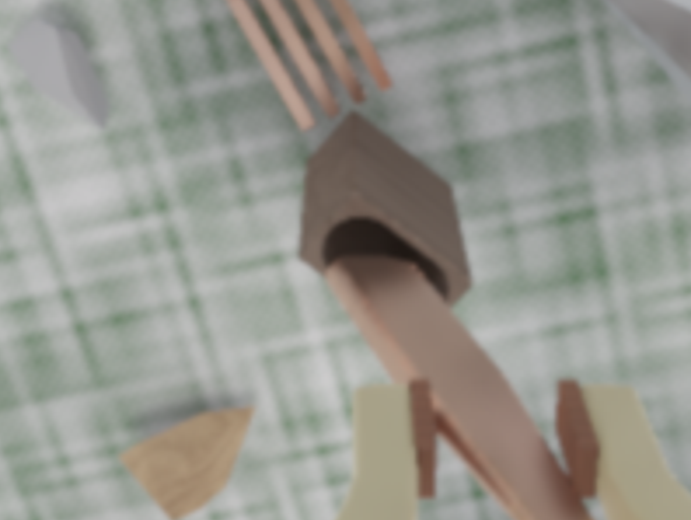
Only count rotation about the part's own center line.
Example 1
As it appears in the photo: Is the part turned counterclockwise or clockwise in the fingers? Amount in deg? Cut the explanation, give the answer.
10 degrees clockwise

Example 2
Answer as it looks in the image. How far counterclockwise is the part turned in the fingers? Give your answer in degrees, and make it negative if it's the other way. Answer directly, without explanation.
-10

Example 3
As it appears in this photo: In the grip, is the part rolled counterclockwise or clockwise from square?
Clockwise

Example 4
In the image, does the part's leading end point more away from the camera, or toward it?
Away
